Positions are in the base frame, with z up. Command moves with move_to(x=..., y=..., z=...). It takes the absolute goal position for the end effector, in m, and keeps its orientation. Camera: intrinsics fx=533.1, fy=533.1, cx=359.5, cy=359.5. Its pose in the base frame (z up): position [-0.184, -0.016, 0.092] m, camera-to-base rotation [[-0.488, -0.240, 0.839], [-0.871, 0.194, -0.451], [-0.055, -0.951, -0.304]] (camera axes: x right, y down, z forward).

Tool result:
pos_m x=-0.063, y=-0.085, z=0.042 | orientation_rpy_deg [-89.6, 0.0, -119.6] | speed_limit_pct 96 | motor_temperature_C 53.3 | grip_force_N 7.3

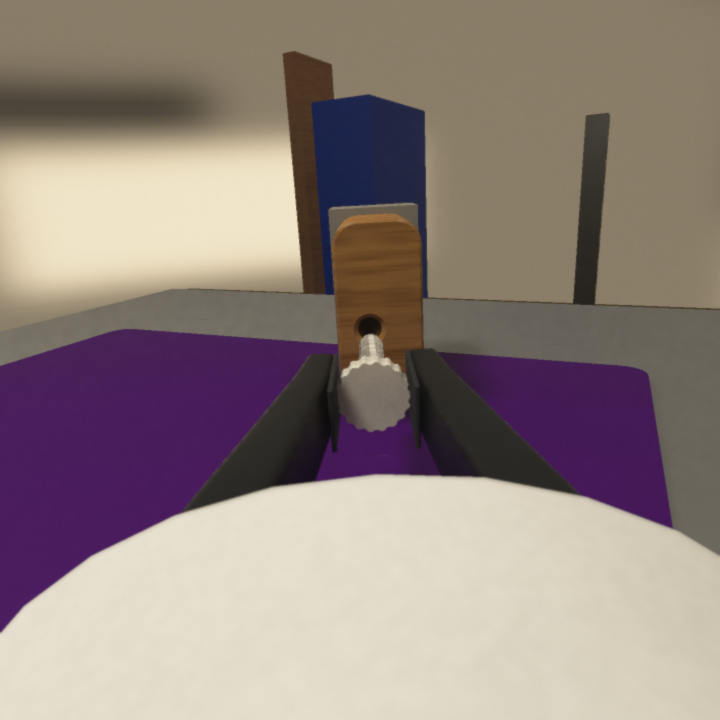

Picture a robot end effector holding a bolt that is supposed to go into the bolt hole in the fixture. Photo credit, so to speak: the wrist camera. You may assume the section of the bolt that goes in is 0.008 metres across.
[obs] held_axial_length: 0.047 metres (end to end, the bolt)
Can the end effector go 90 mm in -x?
move_to(x=-0.153, y=-0.085, z=0.042)
